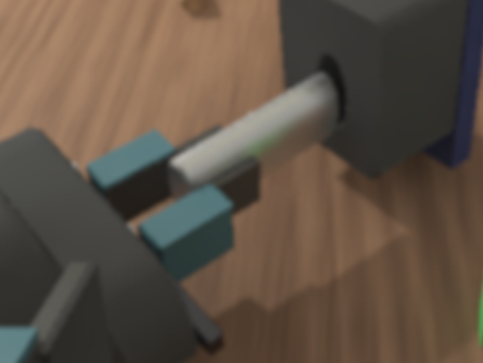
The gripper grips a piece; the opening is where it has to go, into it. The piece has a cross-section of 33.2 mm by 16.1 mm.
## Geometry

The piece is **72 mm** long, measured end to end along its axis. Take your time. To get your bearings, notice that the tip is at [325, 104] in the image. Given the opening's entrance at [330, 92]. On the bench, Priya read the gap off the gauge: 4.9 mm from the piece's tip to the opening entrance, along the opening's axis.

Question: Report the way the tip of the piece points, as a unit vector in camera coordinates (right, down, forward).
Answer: [0.73, -0.51, 0.46]
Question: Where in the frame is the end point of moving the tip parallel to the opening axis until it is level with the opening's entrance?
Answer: [334, 99]
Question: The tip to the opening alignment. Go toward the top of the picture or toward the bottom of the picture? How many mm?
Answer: 3.3 mm up
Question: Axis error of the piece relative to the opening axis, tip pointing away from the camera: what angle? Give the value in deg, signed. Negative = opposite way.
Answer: -0.8
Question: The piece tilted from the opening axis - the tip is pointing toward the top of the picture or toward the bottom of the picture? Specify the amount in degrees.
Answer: 2.5 degrees up
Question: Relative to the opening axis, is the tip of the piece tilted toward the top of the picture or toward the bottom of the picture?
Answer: Up
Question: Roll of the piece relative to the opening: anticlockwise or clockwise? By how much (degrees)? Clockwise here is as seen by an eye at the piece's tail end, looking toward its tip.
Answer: 7.9 degrees clockwise
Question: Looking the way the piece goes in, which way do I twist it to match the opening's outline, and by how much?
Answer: Counterclockwise, 7.9°
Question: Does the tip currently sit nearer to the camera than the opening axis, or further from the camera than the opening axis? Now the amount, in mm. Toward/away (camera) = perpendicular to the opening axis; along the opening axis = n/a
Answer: 0.1 mm nearer
